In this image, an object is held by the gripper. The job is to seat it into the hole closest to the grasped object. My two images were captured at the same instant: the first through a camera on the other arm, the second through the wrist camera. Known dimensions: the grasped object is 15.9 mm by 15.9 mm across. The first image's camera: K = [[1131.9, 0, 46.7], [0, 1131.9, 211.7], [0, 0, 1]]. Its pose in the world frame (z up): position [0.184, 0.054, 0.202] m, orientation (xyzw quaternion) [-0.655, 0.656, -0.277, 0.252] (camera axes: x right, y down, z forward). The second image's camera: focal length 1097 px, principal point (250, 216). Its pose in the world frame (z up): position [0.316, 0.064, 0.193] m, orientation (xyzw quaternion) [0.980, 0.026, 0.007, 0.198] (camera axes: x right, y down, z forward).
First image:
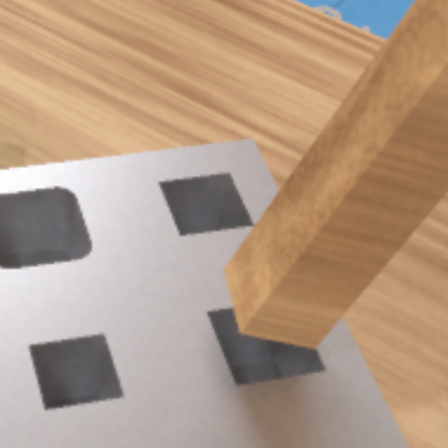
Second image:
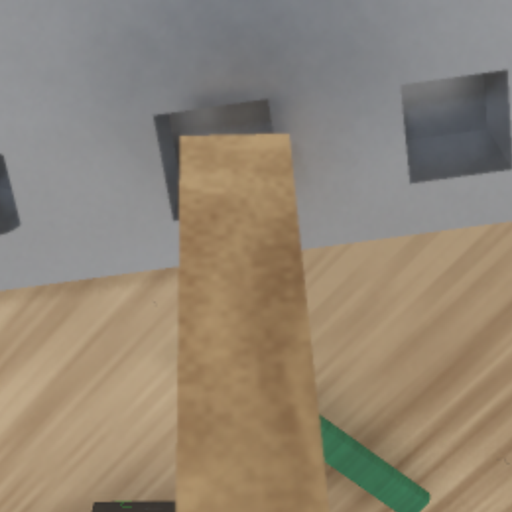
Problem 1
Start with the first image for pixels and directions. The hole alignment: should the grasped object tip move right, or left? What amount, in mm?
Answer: Right, 1.0 mm
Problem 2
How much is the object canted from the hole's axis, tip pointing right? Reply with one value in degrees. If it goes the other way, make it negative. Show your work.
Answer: Tip at (268, 308)
50 mm back along its center line: (422, 110)
If it were straight, that would be at (324, 105)
The difference has a component of 97.3 px right
At about 6.54 px/mm, that's 97.3 / 6.54 = 14.9 mm
Its back end leans asin(14.9 / 50) = 17° that way, so its tip points left
Answer: -17
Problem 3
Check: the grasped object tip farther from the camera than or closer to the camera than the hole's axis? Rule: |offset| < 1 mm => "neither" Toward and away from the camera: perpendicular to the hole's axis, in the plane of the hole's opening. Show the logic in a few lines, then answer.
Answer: The first image: tip at (268, 308), hole at (265, 340)
The second image: tip at (235, 176), hole at (219, 161)
Let g be the gap along the axis, d the offset away from the first image's camera, and s the offset to the right in the first image
s ≈ -1.0 mm
In the first image it looks 5.9 mm out along the axis: 0.63 g + 0.77 d = 5.9
In the second image it looks 2.5 mm across the axis (right is positive): 0.94 d - 0.33 s = 2.5
Solving: g = 6.5 mm, d = 2.3 mm
Answer: Farther
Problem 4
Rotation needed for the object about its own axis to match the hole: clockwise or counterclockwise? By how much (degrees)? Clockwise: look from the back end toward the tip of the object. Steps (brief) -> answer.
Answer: Across its tip, its midline runs from (231, 300) to (304, 316)
Matched to the hole, that would run from (233, 305) to (303, 311)
So it's rolled about 8° clockwise
Answer: Counterclockwise, 8°
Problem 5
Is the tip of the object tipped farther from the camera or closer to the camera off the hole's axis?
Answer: Closer
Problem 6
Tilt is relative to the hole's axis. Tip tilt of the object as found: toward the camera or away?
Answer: As found, the tip is tilted 10° toward the camera.
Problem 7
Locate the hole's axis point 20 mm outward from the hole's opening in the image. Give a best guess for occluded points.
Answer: (284, 271)
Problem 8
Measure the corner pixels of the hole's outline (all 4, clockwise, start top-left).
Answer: (206, 311), (292, 298), (326, 370), (236, 385)
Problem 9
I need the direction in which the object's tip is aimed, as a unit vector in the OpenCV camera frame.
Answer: [-0.37, 0.69, 0.63]
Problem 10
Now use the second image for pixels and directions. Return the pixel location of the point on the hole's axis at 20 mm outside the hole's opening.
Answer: (216, 210)
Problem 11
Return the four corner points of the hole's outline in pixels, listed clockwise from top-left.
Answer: (153, 115), (268, 98), (283, 205), (173, 221)
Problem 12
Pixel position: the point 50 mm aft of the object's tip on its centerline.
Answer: (247, 455)
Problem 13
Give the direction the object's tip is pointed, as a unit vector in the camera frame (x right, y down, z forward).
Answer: [-0.04, -0.68, 0.73]
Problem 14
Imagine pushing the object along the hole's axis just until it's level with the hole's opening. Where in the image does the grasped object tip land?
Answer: (235, 161)
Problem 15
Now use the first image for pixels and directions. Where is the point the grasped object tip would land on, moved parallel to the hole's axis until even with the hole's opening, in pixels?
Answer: (262, 330)
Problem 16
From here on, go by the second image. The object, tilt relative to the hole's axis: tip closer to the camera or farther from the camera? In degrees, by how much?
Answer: Closer, 20°
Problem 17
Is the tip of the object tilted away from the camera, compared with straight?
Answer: No
